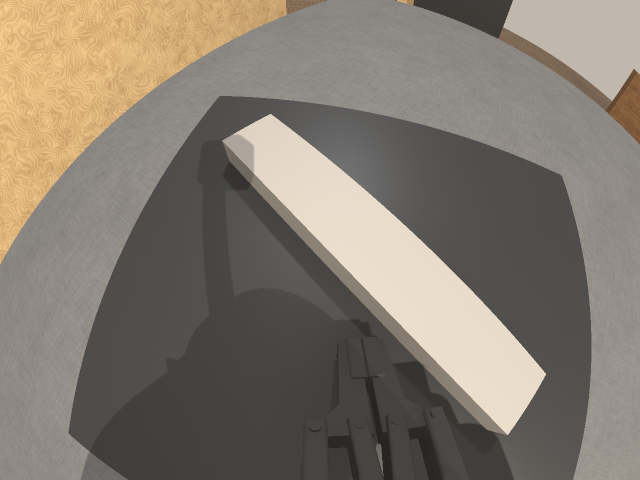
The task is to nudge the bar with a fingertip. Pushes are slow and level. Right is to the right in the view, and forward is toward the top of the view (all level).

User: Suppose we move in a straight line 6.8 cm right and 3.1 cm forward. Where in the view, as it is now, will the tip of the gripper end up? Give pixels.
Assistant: (474, 280)

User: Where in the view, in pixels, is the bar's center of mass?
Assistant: (374, 254)

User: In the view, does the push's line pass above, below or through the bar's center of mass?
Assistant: Below it

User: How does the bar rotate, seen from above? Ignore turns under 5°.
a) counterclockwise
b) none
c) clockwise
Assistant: a
